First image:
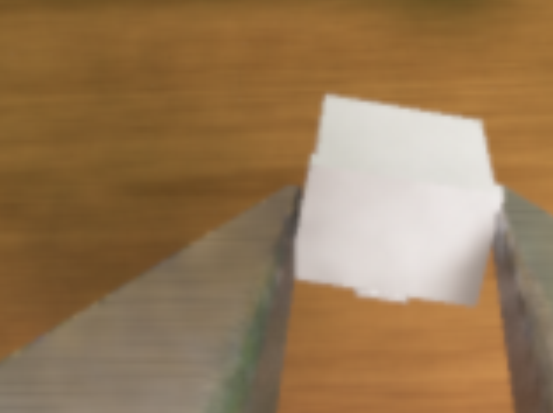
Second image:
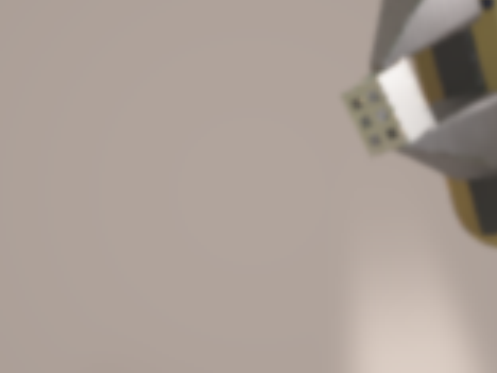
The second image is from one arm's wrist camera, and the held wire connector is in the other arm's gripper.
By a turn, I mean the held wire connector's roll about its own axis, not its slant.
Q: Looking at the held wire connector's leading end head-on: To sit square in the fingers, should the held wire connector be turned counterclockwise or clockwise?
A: Clockwise

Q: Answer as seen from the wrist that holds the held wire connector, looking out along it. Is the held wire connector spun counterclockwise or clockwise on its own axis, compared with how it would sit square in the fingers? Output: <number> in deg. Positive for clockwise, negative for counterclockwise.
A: 11

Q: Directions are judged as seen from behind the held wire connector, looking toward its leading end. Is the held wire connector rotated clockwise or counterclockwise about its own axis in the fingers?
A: Clockwise

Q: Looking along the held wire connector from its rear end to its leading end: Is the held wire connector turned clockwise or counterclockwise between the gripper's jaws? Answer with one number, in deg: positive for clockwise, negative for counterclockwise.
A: 11
